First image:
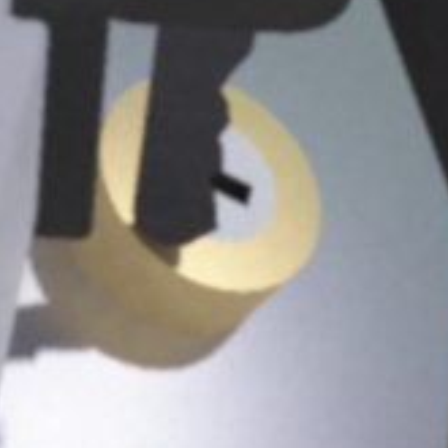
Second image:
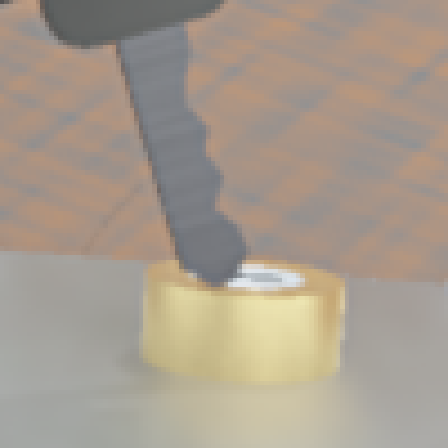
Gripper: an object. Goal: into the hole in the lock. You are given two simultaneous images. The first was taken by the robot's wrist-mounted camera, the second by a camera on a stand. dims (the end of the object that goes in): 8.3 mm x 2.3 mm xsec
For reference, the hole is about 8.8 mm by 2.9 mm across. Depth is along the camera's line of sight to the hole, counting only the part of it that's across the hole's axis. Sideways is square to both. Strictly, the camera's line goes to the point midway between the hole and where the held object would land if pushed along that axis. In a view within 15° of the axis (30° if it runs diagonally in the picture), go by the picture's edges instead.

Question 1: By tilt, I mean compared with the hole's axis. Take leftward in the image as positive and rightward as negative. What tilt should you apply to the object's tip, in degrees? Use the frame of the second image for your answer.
20°

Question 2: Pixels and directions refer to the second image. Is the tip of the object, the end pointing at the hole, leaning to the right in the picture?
Yes

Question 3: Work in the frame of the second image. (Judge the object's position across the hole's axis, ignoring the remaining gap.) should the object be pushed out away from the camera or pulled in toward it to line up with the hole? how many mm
pushed out away from the camera, 9.2 mm

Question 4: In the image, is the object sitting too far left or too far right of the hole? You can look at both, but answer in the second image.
Left

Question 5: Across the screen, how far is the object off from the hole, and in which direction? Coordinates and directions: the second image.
2.8 mm to the left

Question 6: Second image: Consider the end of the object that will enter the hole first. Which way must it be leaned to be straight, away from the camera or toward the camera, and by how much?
Away from the camera, 2°

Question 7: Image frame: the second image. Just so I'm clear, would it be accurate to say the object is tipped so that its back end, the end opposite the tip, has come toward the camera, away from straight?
No
